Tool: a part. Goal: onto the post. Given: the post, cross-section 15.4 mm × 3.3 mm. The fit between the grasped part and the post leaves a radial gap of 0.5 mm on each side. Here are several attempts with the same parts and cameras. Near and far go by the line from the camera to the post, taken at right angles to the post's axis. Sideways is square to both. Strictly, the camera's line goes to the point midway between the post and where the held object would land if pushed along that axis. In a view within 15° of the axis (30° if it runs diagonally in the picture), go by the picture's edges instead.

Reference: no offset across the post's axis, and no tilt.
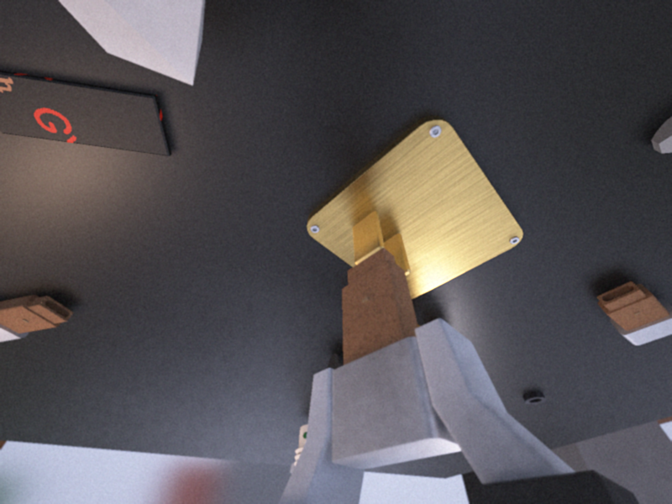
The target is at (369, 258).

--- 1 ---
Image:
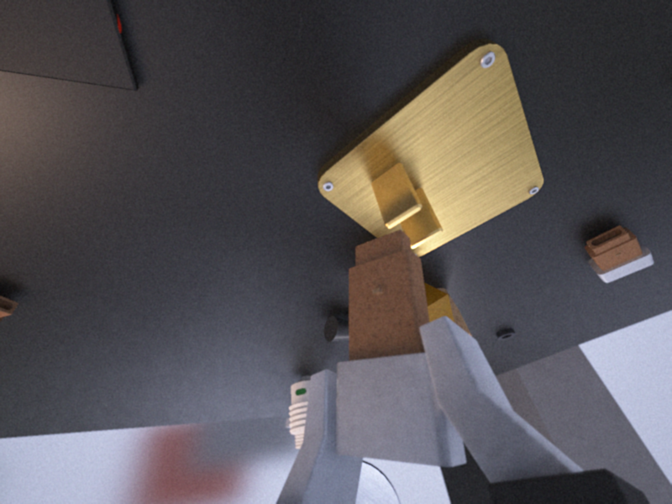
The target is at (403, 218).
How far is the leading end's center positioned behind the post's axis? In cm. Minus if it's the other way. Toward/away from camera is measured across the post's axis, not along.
0.3
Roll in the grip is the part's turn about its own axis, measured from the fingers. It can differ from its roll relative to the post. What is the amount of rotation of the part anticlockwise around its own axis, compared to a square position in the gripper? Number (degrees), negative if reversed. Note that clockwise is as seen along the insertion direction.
-4

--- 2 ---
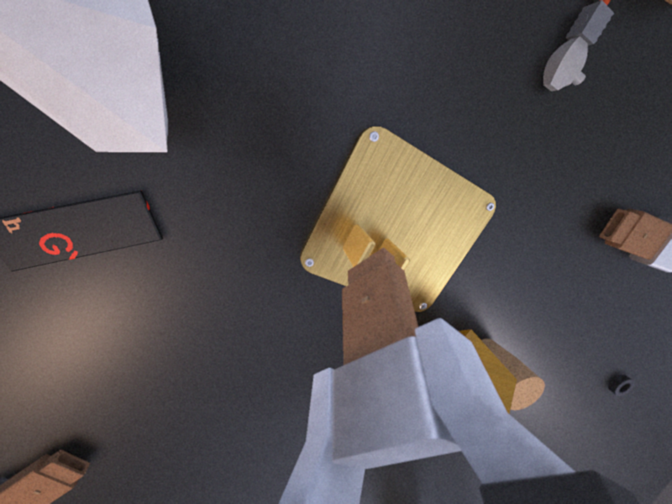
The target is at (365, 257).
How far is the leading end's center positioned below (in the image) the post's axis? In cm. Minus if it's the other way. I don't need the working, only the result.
0.0
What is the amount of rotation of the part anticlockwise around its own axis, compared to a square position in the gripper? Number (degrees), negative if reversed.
0

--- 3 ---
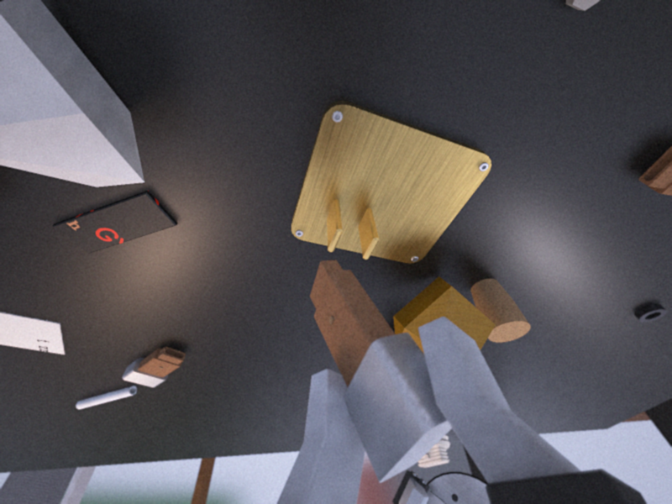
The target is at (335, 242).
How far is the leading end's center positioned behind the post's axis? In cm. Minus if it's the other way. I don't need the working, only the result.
-0.3
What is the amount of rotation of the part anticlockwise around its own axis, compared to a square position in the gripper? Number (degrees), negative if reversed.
25

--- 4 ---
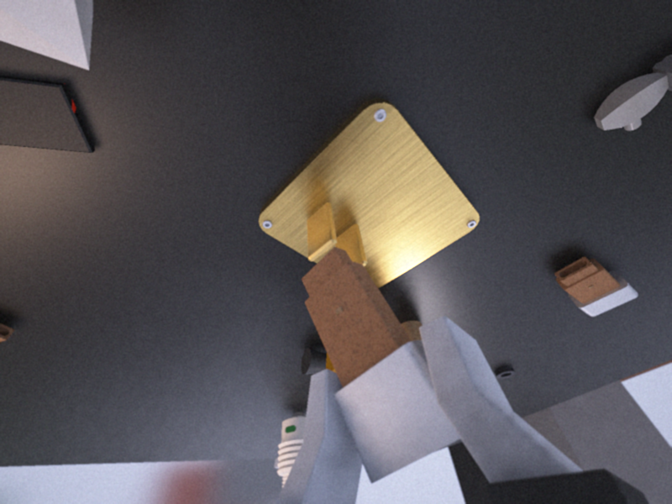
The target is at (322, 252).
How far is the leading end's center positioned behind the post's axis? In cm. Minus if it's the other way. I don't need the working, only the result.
0.0
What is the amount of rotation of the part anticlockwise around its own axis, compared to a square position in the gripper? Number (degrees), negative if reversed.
-2

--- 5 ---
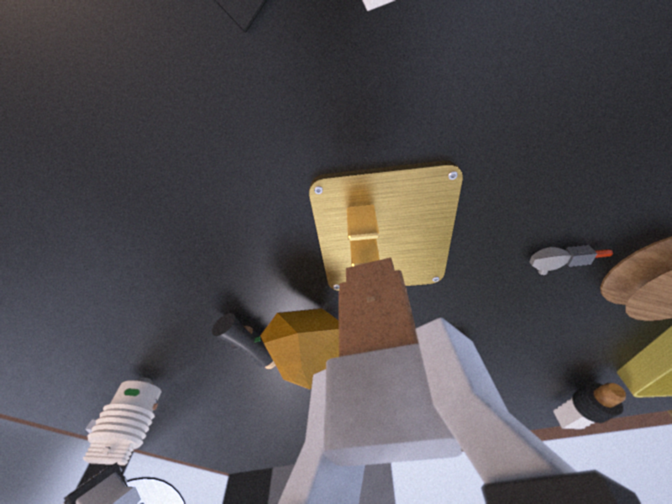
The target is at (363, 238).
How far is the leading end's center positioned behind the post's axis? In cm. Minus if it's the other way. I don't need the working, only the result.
-0.1
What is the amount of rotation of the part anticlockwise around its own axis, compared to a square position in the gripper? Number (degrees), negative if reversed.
-26
